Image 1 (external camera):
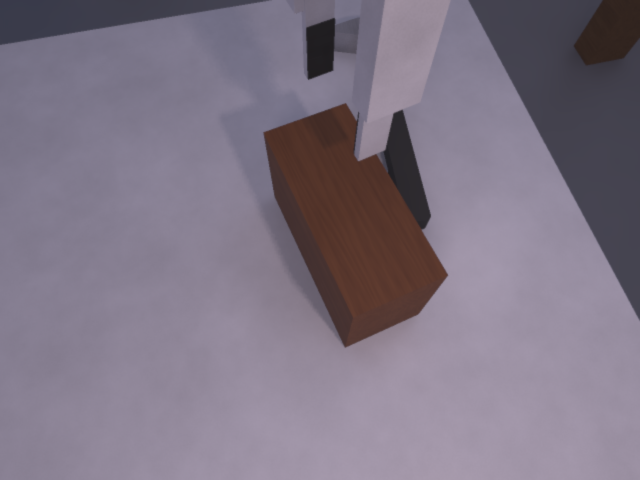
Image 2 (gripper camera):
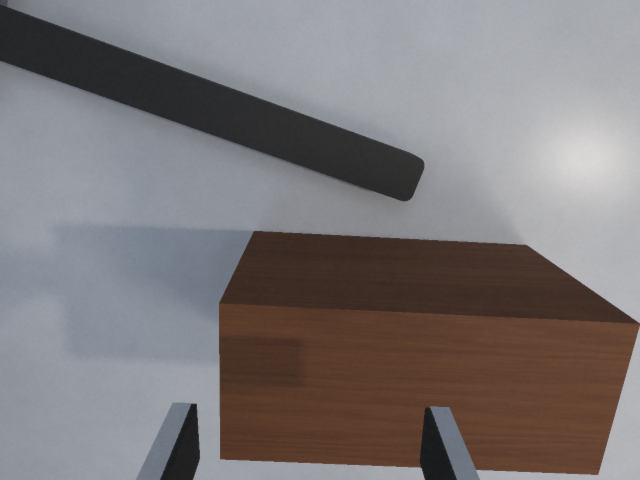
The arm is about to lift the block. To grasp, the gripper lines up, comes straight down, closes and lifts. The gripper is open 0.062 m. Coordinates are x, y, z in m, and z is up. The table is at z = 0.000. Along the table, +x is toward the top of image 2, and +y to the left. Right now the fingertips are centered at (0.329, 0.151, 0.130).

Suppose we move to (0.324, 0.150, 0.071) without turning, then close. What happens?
A finger hits the block on the way in.

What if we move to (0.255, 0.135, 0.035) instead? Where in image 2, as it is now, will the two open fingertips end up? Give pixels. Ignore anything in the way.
(285, 425) and (405, 427)

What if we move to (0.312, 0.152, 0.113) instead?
(211, 439) and (402, 441)
